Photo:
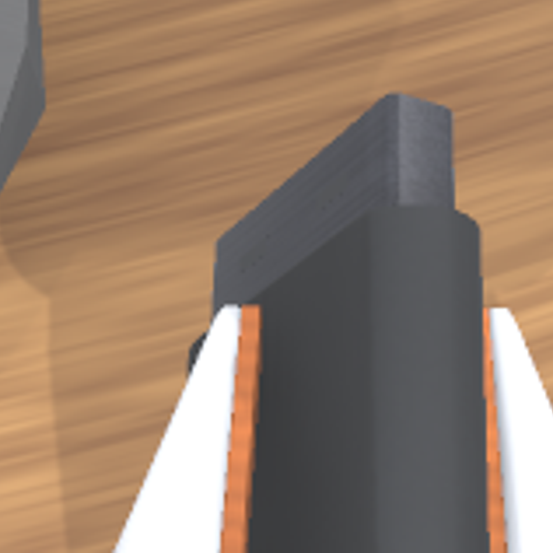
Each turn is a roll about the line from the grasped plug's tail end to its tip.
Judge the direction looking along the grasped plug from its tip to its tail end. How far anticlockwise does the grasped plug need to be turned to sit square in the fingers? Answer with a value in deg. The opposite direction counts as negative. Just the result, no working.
-29.3
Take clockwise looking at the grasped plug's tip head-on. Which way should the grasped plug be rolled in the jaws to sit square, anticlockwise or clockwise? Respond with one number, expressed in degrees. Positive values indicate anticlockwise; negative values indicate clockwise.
-29.3
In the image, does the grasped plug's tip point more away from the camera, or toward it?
away
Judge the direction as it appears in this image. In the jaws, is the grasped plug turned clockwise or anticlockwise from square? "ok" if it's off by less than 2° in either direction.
clockwise
